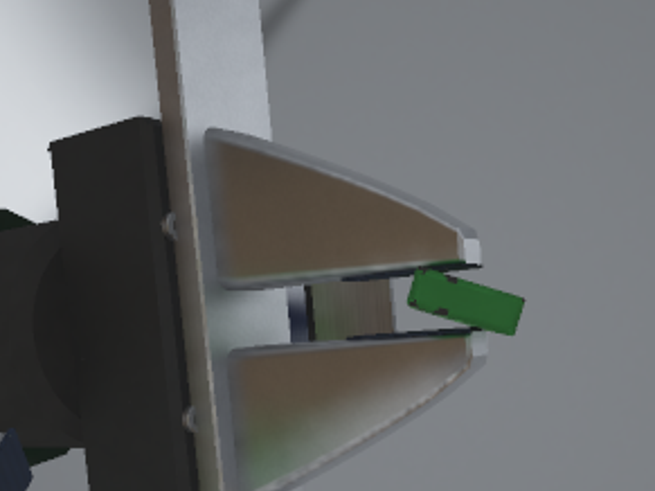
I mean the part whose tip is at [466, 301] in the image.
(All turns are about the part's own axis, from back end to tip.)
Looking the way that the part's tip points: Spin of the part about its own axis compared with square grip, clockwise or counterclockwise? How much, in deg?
22 degrees counterclockwise
